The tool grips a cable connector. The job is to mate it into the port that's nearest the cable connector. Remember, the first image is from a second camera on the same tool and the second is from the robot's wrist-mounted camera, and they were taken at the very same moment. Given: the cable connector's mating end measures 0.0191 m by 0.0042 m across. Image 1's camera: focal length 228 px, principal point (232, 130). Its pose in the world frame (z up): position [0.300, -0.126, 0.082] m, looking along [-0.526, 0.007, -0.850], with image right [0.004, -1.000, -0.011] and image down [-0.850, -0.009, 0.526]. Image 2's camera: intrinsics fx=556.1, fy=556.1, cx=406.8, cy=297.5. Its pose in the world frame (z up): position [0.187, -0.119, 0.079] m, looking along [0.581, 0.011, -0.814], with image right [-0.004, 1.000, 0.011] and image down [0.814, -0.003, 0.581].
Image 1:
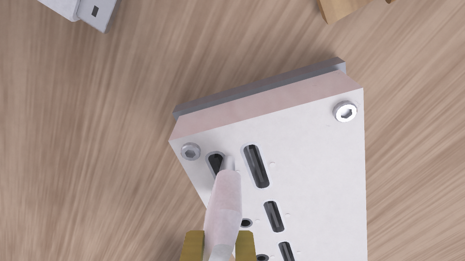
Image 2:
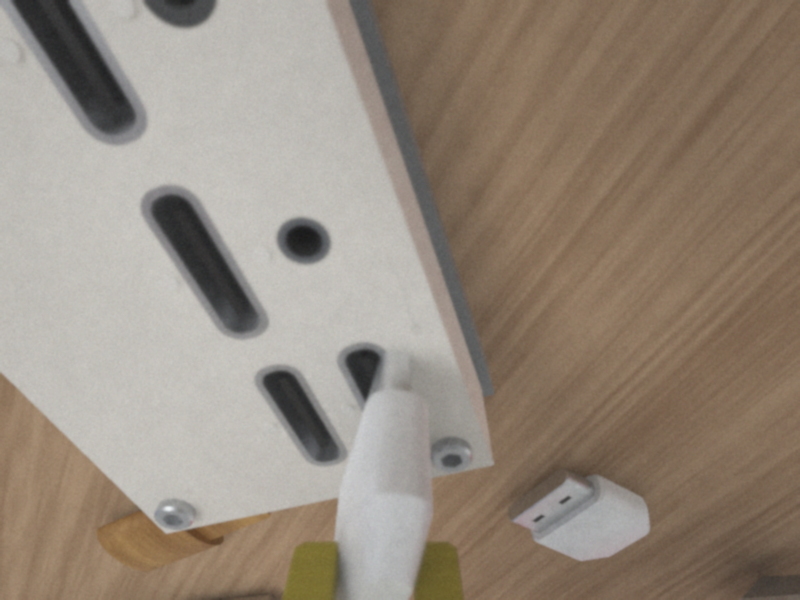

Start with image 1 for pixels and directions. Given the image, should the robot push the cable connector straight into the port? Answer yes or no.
No. Turn the cable connector 32° anticlockwise, as seen from its back end. Then push it straight in.
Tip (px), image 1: (223, 176)
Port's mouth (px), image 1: (223, 175)
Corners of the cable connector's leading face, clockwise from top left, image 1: (223, 154), (236, 156), (223, 196), (211, 193)
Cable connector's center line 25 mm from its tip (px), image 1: (219, 245)
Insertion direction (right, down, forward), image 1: [0.01, -0.53, 0.85]
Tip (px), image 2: (382, 400)
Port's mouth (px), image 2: (382, 400)
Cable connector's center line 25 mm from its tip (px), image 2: (376, 576)
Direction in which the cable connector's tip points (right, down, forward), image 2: [-0.01, -0.58, 0.81]
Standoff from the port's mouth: 0.2 mm
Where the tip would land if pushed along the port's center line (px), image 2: (382, 399)
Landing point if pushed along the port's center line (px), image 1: (223, 176)
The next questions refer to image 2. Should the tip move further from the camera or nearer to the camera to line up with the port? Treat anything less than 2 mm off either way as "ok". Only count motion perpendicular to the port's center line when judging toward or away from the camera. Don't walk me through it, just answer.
ok
